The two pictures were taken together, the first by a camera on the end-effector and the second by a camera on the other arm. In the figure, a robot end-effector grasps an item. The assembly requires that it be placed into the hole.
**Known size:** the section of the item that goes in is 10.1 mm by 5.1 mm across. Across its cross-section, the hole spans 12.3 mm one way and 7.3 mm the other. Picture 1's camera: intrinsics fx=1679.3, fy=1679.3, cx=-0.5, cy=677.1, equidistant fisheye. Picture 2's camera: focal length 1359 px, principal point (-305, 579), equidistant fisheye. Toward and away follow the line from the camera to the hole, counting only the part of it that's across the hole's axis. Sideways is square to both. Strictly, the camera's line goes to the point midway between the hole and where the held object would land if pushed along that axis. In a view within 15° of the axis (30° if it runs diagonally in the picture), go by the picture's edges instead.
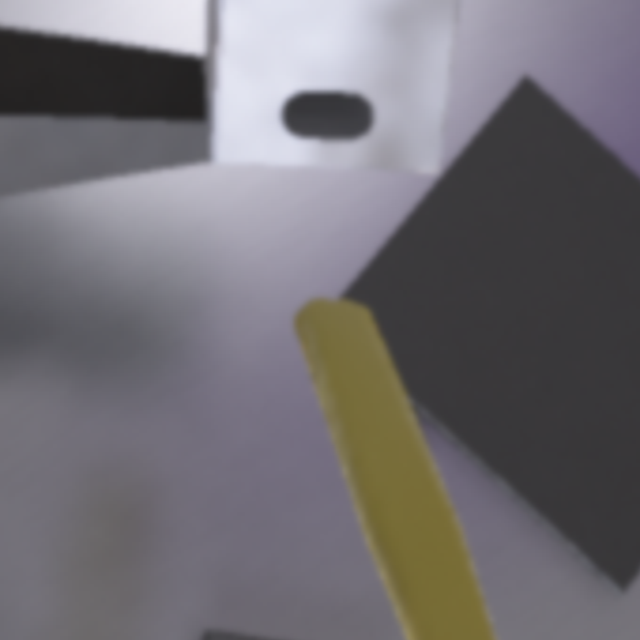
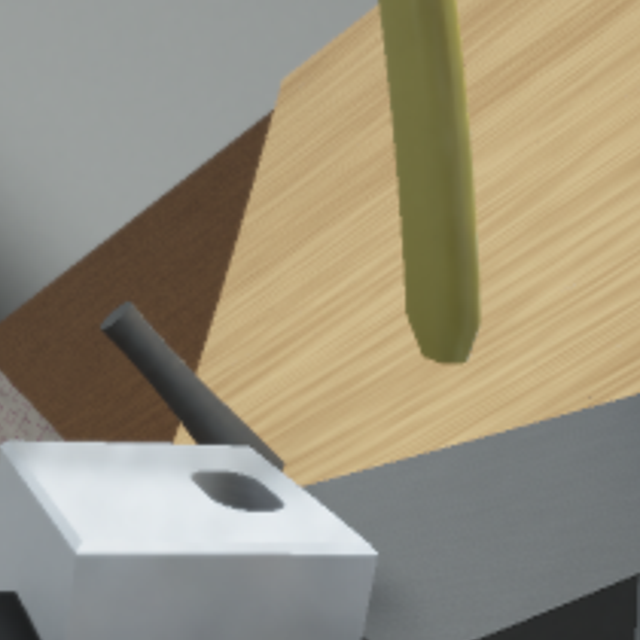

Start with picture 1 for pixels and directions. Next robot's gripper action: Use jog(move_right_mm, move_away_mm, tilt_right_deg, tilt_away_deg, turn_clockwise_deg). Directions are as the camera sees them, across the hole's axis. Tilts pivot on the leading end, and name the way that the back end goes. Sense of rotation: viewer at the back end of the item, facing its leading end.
jog(4.2, -20.6, -6, 8, -1)
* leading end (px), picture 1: (327, 309)
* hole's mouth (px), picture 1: (327, 115)
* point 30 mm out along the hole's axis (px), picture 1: (350, 235)
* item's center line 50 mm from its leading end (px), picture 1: (406, 512)
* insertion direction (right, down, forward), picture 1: [0.07, -0.72, 0.69]
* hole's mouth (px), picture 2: (236, 490)
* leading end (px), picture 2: (444, 358)
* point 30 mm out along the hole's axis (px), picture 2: (270, 168)
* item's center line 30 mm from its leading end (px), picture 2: (421, 42)
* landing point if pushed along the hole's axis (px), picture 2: (423, 492)
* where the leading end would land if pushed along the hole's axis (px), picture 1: (319, 253)
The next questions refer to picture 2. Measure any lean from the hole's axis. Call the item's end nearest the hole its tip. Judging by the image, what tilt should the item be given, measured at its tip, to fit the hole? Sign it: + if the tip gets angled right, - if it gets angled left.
-10°
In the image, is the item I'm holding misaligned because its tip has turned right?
Yes
